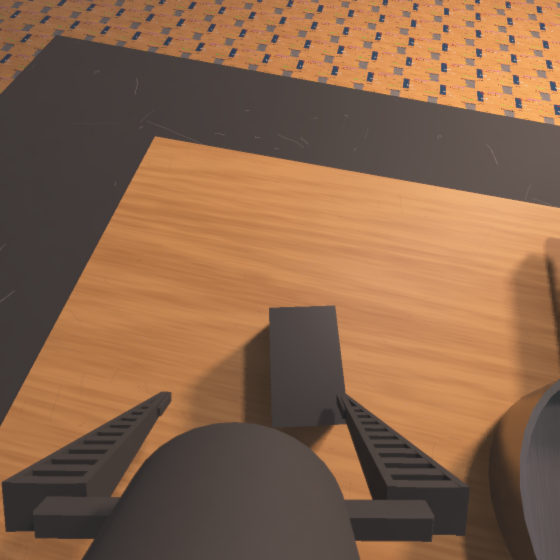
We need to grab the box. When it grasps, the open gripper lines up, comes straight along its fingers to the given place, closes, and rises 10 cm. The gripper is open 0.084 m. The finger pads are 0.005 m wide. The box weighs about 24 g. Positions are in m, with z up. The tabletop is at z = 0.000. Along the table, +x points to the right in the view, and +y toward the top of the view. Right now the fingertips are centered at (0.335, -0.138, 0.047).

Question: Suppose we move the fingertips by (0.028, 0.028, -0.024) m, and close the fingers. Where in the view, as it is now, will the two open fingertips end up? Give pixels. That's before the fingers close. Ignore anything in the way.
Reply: (236, 349) and (371, 352)

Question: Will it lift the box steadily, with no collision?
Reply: Yes
